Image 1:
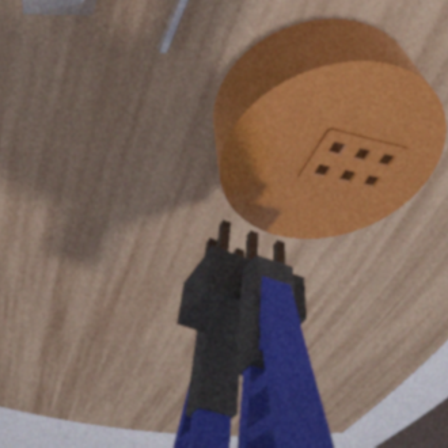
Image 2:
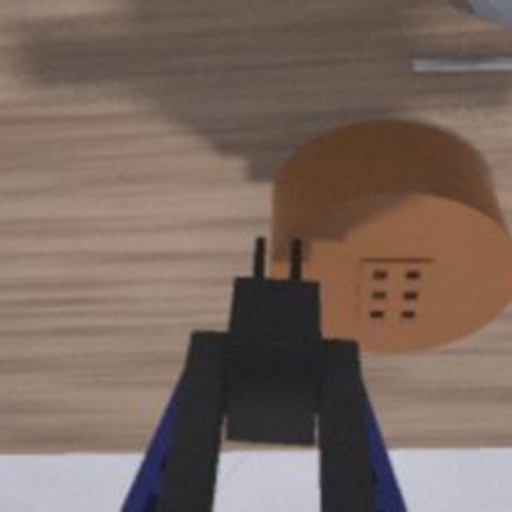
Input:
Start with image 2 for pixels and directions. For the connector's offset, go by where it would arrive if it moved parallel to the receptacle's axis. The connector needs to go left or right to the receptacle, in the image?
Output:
Right
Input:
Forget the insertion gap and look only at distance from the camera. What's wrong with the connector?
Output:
Too close to the camera.
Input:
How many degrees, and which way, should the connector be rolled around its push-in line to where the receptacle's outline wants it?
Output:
3° counterclockwise.
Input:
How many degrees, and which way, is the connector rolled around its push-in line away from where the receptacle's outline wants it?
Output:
3° clockwise.
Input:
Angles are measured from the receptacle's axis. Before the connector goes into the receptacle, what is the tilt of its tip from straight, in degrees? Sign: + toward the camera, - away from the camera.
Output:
-10°
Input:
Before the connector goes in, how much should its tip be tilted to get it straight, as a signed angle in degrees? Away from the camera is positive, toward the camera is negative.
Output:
-10°
